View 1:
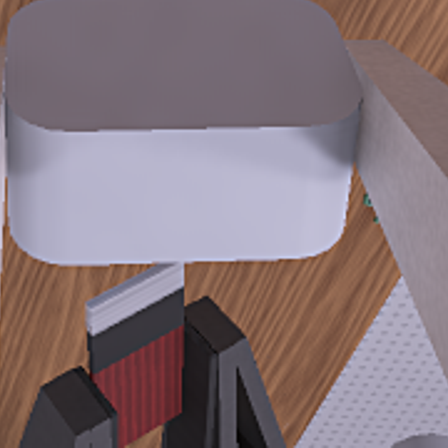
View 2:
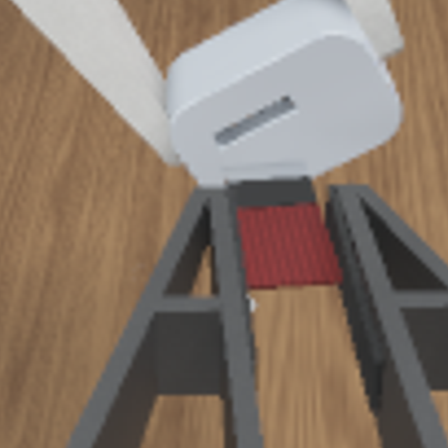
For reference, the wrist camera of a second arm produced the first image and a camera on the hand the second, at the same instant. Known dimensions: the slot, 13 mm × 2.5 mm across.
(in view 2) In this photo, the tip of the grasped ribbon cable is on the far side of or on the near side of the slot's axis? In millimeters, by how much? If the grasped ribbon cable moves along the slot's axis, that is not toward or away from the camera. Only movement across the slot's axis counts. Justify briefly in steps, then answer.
View 2: tip at (263, 165), slot at (254, 123)
View 1: tip at (135, 280), slot at (136, 204)
Let g be the gap along the axis, d the offset away from view 2's camera, and s the offset to the right in view 2
s ≈ 0.3 mm
In view 2 it looks 6.1 mm out along the axis: 0.54 g + 0.84 d = 6.1
In view 1 it looks 7.6 mm out along the axis: 0.73 g - 0.61 d - 0.31 s = 7.6
Solving: g = 10.8 mm, d = 0.3 mm
Answer: Far side, 0.3 mm
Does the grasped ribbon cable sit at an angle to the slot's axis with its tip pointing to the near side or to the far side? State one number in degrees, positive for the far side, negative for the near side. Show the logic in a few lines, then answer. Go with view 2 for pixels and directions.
If it were straight, the grasped ribbon cable would be seen about 35° from end-on
It's seen about 36° from end-on
Its rear end leans 36 - 35 = 1° to the far side, so its tip points to the near side
Answer: -1
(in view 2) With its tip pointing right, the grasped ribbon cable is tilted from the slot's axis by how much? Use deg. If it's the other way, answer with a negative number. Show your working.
Tip at (263, 165)
20 mm back along its center line: (287, 257)
If it were straight, that would be at (279, 256)
The difference has a component of 8.4 px right
At about 8.03 px/mm, that's 8.4 / 8.03 = 1.0 mm
Its rear end leans asin(1.0 / 20) = 3° that way, so its tip points left
Answer: -3
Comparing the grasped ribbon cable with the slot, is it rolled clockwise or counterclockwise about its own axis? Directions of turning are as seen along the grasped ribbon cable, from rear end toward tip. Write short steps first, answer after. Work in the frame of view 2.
Across its tip, its midline runs from (222, 168) to (304, 162)
Matched to the slot, that would run from (228, 184) to (299, 146)
So it's rolled about 29° clockwise
Answer: Clockwise
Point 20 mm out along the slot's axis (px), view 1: (132, 346)
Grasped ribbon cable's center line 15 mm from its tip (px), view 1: (137, 376)
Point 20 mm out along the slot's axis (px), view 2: (267, 203)
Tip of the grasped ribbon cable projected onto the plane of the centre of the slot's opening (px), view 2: (256, 124)
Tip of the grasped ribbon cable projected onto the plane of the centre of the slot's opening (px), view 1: (138, 201)
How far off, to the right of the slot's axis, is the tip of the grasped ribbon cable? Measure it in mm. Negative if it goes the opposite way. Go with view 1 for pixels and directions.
+0.1
